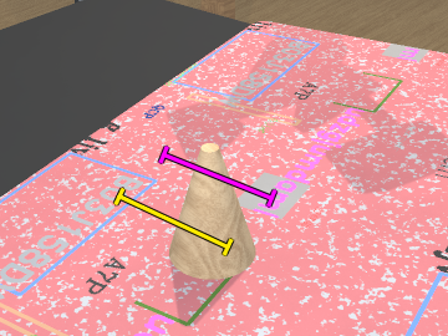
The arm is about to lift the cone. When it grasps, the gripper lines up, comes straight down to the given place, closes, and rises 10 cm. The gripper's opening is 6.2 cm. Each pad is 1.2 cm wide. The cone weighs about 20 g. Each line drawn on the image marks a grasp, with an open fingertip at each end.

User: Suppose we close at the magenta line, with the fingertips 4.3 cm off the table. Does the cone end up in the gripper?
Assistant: Yes.
